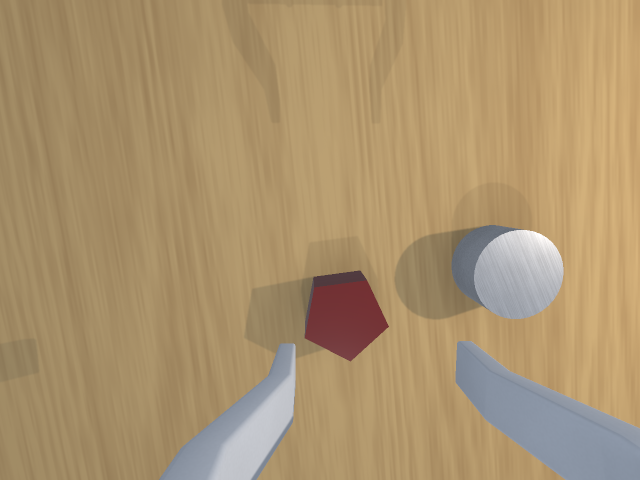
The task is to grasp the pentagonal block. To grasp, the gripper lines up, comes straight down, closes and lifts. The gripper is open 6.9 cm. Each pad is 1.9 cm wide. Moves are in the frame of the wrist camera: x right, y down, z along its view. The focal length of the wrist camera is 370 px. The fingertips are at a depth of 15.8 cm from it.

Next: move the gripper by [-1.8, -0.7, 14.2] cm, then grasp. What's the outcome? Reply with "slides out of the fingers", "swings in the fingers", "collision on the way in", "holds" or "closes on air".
collision on the way in

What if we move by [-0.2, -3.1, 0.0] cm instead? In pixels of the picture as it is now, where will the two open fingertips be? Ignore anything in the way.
[290, 292] and [451, 290]

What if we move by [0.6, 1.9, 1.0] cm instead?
[310, 399] and [461, 397]

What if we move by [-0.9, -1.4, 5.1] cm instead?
[286, 308] and [407, 307]

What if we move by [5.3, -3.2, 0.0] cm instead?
[421, 289] and [580, 288]

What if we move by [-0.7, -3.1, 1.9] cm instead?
[284, 286] and [427, 285]

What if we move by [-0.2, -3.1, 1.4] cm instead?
[292, 287] and [439, 285]

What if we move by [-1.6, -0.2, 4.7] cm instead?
[272, 331] and [396, 330]

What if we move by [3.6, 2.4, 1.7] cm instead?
[373, 404] and [517, 402]
